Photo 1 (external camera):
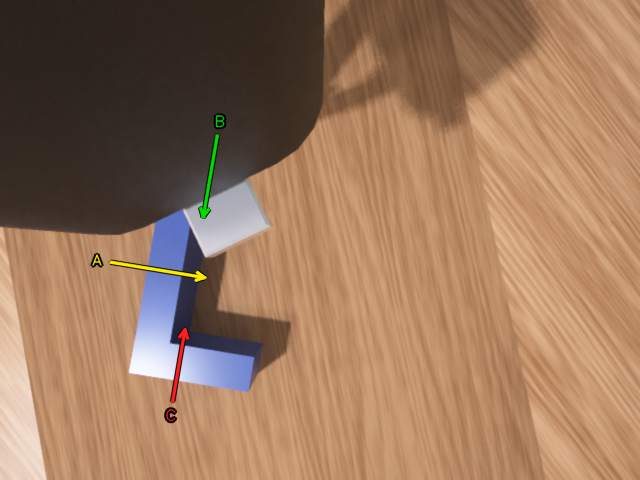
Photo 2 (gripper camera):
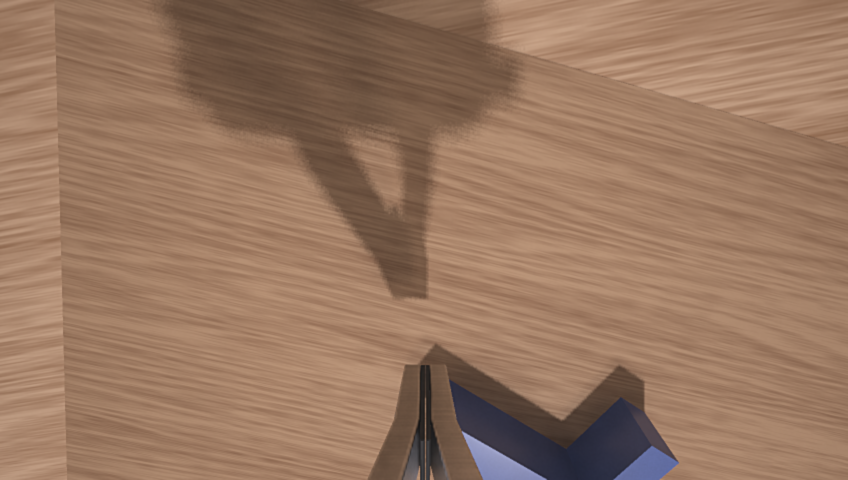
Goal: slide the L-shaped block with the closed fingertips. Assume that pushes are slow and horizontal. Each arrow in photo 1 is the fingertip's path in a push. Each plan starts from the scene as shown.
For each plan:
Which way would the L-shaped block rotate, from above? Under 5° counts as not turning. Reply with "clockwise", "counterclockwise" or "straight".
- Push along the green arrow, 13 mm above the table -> straight
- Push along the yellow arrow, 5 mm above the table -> clockwise
